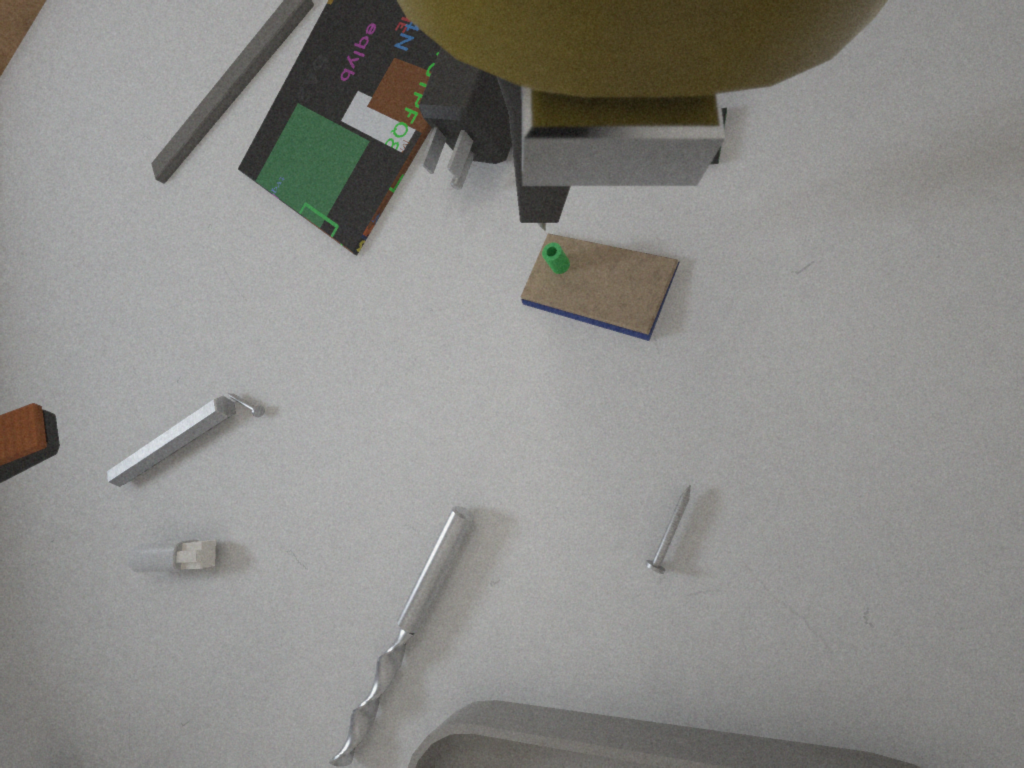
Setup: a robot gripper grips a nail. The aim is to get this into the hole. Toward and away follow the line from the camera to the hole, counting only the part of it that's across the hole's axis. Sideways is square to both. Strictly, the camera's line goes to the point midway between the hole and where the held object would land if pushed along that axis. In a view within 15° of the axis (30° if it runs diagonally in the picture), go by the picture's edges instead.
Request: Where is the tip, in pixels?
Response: [545, 230]
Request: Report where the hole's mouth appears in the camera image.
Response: [551, 251]
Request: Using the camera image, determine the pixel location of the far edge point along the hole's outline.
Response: [549, 247]
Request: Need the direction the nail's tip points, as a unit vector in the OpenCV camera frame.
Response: [0.29, 0.26, 0.92]
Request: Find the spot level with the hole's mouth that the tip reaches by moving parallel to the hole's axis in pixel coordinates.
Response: [555, 246]
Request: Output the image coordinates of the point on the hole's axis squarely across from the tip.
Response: [540, 235]
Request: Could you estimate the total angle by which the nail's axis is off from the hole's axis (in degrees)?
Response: 7 degrees
